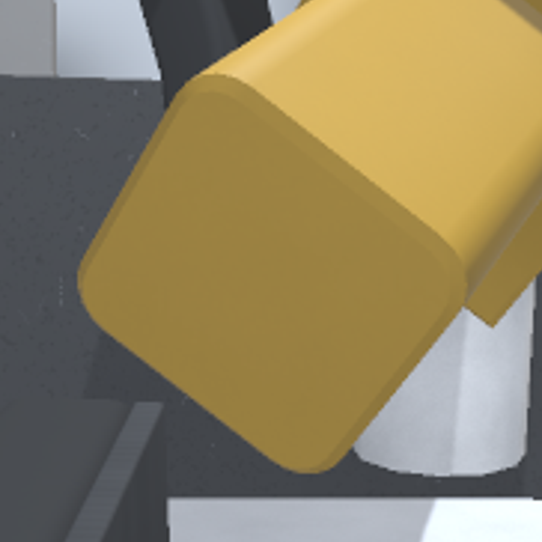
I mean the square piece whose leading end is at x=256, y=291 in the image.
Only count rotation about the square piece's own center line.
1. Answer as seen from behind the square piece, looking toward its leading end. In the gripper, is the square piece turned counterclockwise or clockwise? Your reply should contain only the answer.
Clockwise
